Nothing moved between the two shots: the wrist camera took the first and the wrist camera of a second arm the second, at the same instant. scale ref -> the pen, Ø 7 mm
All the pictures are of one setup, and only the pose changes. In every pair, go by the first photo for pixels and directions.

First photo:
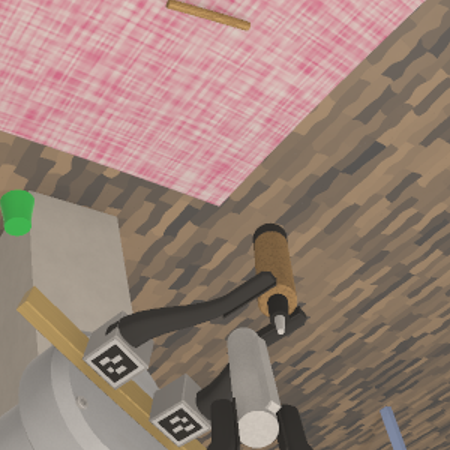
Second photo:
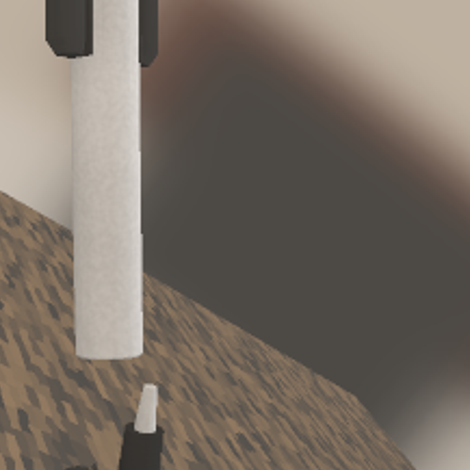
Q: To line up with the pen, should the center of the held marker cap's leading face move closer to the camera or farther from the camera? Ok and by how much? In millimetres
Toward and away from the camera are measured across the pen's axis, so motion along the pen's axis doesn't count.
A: 2 mm farther
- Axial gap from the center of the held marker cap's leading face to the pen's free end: 7 mm

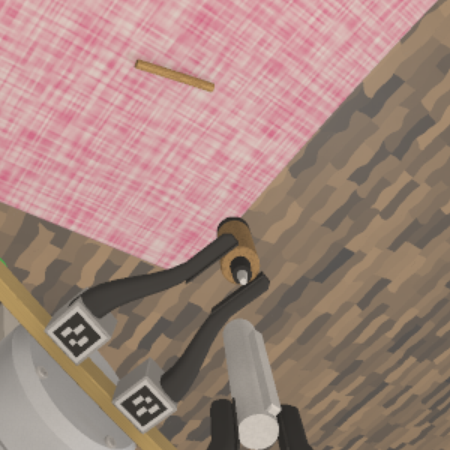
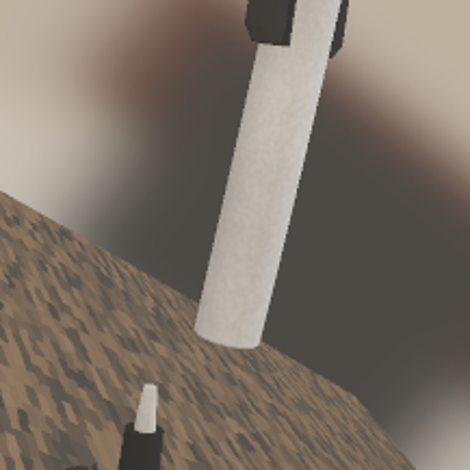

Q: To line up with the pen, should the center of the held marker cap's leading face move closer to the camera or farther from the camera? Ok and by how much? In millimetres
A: 12 mm closer
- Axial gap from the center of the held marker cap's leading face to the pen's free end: 12 mm

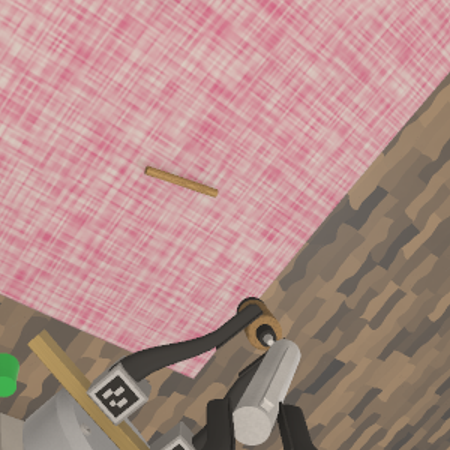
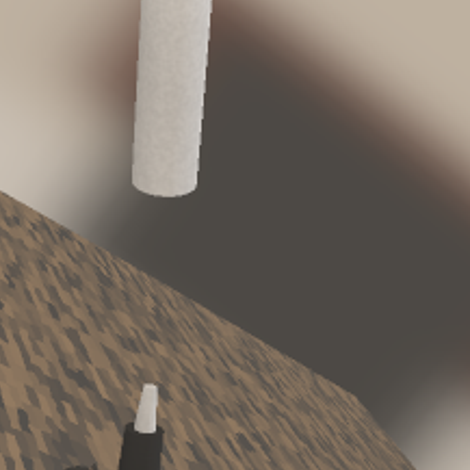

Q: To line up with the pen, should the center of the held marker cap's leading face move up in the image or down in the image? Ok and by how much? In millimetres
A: 3 mm down
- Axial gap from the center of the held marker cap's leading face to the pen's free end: 31 mm
